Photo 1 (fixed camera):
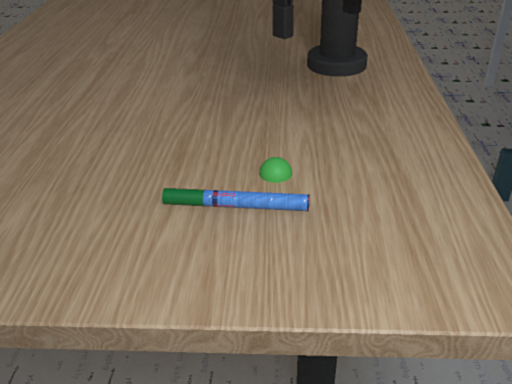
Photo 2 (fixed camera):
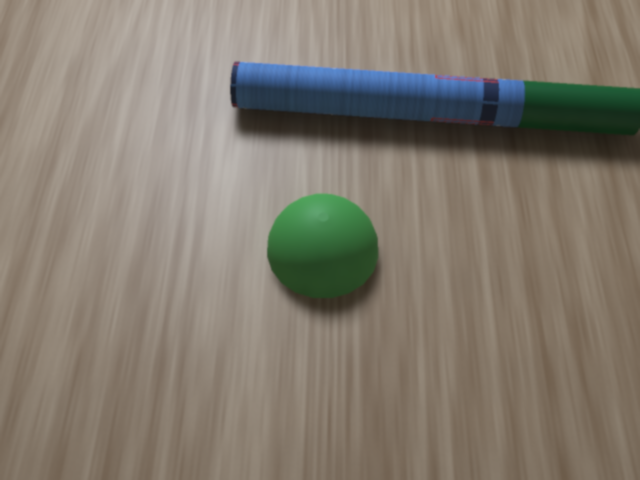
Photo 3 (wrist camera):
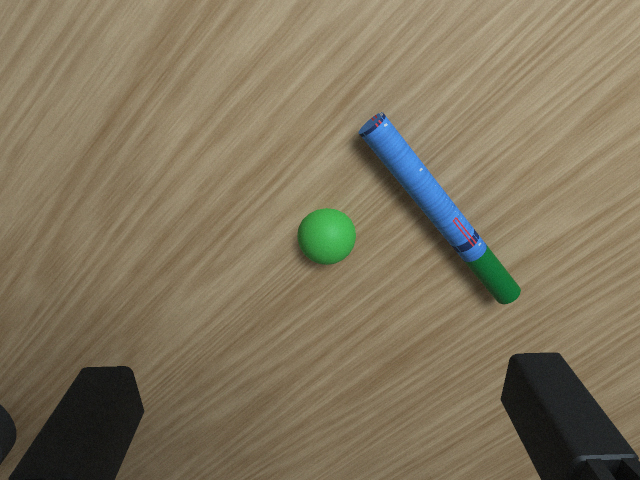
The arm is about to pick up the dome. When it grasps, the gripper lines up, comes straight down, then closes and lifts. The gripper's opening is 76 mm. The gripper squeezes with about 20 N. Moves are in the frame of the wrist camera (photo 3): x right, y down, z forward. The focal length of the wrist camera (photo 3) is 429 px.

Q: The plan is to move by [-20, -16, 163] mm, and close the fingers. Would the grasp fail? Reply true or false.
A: true
